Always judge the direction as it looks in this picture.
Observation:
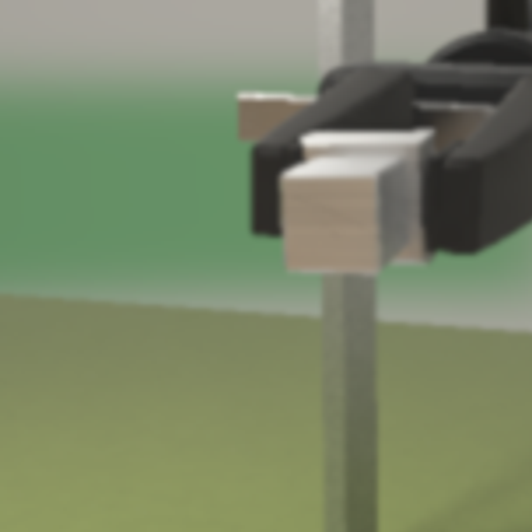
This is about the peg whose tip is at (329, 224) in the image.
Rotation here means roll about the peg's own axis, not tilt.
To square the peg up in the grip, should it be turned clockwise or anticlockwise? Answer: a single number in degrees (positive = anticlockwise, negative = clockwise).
-4

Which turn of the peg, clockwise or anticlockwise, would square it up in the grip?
Clockwise
